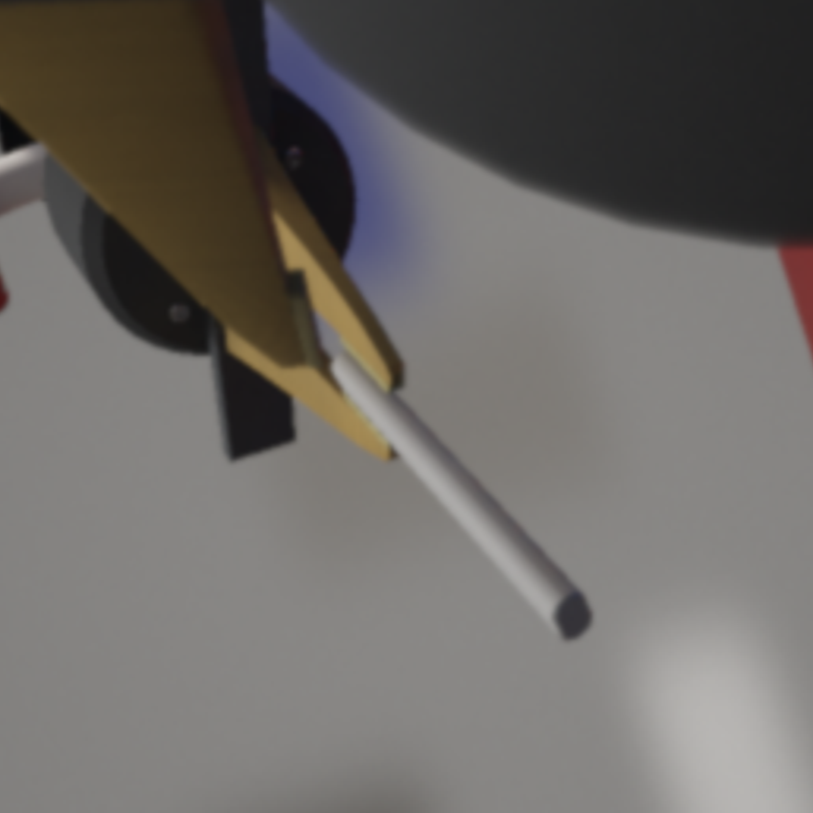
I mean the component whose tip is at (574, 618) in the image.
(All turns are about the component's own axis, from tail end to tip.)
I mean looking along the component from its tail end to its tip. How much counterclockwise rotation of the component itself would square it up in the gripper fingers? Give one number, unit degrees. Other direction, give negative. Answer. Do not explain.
24
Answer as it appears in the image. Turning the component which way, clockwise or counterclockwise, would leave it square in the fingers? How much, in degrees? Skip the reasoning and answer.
Clockwise, 24°
